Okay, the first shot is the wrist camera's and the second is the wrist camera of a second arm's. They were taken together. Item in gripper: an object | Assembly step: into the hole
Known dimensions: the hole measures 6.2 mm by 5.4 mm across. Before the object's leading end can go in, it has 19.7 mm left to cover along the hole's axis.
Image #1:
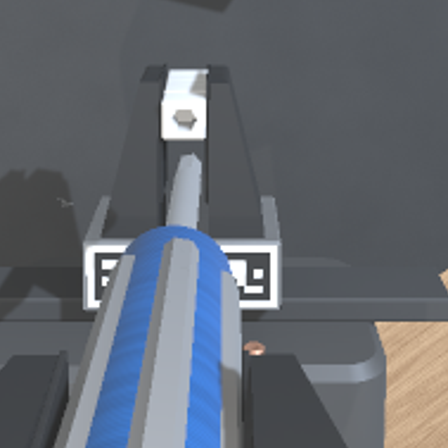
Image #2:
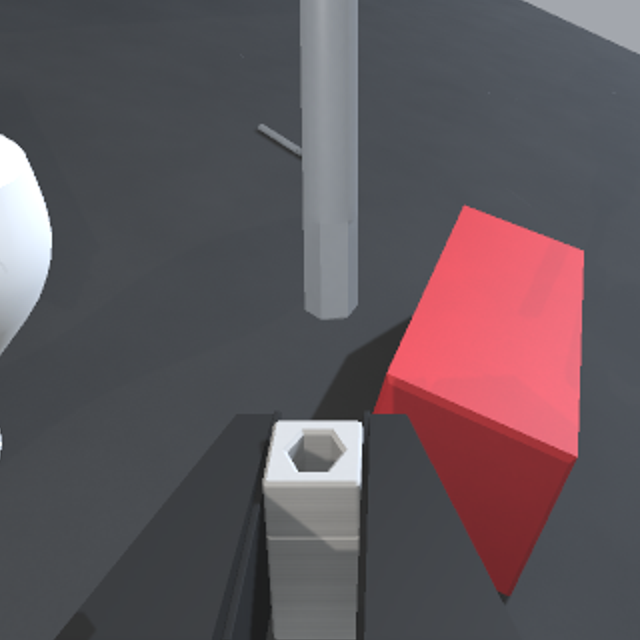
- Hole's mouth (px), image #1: x=183, y=121
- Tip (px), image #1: x=189, y=165
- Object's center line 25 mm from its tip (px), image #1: x=184, y=205
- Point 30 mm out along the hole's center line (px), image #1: x=175, y=177
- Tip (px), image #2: x=331, y=310
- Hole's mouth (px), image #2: x=314, y=449
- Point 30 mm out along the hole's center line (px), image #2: x=305, y=208
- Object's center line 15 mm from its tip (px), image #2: x=330, y=164
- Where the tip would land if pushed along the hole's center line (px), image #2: x=335, y=464
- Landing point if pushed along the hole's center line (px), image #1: x=193, y=129
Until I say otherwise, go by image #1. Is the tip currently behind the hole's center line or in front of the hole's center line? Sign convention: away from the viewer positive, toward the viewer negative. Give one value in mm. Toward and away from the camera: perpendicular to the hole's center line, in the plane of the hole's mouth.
2
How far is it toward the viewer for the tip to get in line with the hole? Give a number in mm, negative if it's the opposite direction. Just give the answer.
2
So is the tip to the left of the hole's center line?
No
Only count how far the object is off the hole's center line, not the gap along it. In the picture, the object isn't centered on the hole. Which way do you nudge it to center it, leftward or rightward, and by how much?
Leftward, 3 mm
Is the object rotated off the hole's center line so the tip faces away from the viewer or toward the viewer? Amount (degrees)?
8° away
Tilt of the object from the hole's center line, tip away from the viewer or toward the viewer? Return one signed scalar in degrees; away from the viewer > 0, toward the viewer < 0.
8
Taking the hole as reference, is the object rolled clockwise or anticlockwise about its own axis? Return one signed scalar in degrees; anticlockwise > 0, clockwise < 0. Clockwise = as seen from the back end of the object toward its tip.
12
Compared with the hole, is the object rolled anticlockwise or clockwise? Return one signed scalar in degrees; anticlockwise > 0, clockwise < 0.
12
